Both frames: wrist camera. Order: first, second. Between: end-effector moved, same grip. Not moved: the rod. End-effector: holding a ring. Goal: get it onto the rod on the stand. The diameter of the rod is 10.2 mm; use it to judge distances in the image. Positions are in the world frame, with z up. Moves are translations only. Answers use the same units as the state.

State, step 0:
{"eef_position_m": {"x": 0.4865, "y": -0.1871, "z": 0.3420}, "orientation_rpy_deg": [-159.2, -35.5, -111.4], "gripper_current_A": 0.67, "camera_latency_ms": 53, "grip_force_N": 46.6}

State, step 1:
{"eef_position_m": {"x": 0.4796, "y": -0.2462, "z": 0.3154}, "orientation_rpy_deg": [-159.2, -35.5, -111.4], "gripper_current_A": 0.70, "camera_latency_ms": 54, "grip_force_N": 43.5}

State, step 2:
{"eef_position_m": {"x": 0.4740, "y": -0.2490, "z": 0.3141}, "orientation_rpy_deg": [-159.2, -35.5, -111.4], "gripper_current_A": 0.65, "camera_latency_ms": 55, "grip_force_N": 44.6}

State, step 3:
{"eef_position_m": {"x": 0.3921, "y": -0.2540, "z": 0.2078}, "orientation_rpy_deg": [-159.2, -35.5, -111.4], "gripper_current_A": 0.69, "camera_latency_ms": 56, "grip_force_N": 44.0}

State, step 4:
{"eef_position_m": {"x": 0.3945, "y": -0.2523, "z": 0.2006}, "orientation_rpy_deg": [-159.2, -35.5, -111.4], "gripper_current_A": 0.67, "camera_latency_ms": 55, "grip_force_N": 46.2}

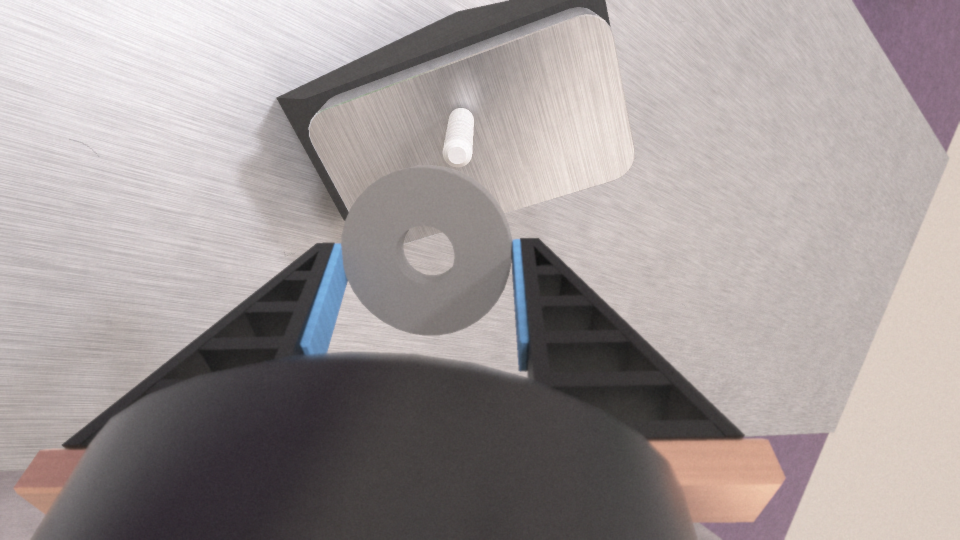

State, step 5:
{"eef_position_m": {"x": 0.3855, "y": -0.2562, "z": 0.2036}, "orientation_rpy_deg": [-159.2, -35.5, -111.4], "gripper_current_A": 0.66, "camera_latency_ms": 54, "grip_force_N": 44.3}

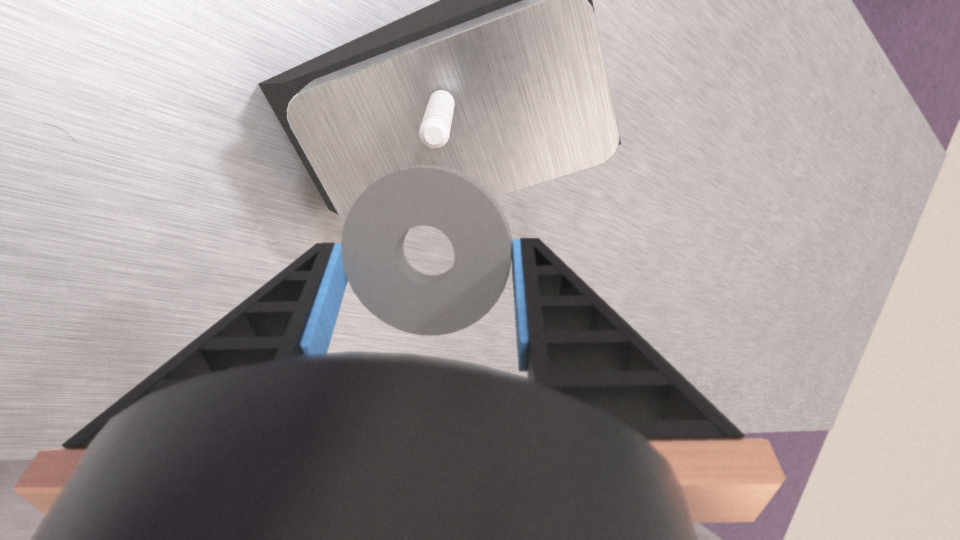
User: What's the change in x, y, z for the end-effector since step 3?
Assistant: {"x": -0.0066, "y": -0.0022, "z": -0.0042}
